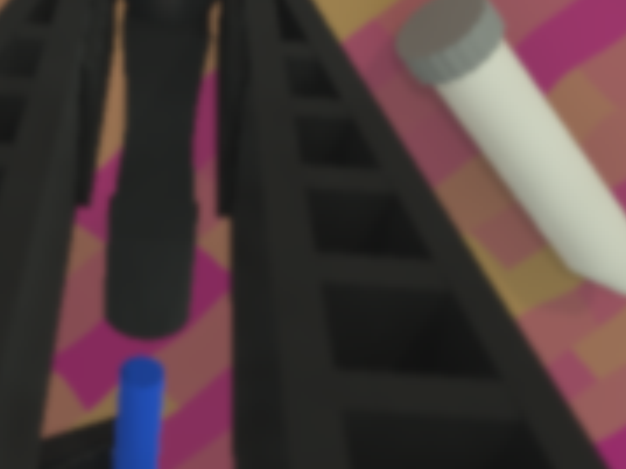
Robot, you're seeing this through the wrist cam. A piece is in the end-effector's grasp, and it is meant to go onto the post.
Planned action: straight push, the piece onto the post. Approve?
Yes. It's lined up and straight, so push it straight on.

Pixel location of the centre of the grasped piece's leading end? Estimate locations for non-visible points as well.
(146, 312)

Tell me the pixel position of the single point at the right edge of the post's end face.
(164, 373)

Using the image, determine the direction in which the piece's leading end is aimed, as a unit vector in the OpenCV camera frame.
[-0.07, 0.91, 0.41]

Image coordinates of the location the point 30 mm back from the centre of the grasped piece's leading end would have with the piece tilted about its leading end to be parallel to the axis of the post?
(163, 67)

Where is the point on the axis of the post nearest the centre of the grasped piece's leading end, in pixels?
(146, 312)

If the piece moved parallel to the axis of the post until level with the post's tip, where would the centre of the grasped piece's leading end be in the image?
(142, 371)
